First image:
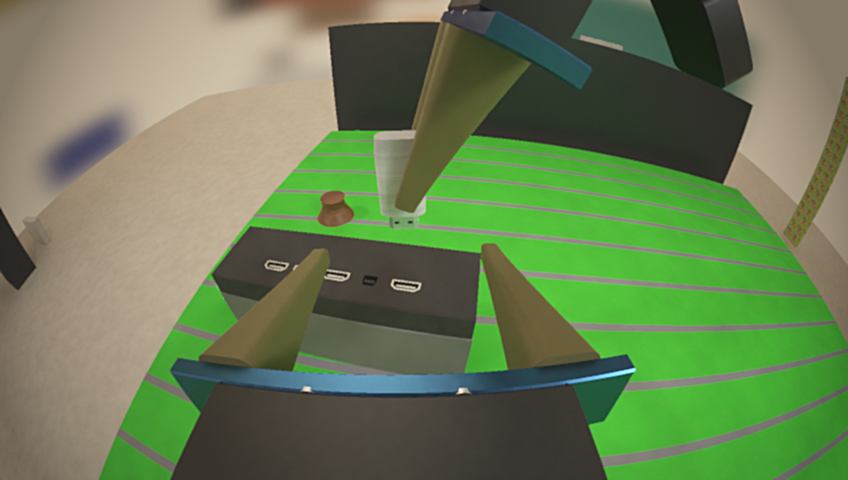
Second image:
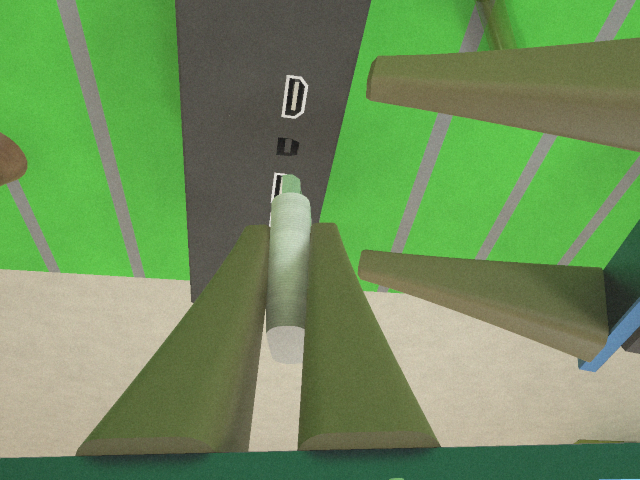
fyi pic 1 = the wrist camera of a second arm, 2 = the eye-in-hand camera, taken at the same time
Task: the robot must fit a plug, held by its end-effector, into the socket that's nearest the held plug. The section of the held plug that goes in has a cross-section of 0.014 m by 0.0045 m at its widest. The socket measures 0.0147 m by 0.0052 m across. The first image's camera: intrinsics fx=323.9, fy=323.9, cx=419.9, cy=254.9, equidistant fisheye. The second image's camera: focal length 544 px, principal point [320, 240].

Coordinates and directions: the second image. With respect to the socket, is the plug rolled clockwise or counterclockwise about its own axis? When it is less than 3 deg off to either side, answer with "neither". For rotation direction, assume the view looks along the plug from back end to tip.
counterclockwise
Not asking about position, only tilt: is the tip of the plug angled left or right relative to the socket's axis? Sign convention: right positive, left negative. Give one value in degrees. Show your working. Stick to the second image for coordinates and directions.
Tip at [293, 191]
30 mm back along its center line: [291, 283]
If it were straight, that would be at [289, 281]
The difference has a component of 2.0 px right
At about 4.12 px/mm, that's 2.0 / 4.12 = 0.5 mm
Its back end leans asin(0.5 / 30) = 1° that way, so its tip points left
Answer: -1
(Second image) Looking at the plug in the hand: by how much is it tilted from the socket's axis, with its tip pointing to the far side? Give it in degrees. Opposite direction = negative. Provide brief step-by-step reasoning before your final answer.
If it were straight, the plug would be seen about 46° from end-on
It's seen about 48° from end-on
Its back end leans 48 - 46 = 2° to the far side, so its tip points to the near side
Answer: -2
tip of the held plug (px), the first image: [404, 226]
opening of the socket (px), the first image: [405, 285]
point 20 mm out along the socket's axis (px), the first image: [404, 260]
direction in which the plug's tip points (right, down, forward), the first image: [0.03, 0.73, 0.68]
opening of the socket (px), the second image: [295, 98]
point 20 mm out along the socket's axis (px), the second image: [293, 138]
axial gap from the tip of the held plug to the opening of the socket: 42.6 mm
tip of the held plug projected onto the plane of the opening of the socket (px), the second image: [297, 96]
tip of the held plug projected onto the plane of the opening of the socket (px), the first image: [406, 286]
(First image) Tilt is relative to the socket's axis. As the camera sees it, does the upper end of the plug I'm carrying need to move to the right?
Yes
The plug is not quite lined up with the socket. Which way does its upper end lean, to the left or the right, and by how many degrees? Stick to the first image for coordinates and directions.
To the left, 2°
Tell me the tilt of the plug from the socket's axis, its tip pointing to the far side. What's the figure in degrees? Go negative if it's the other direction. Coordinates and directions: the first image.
1
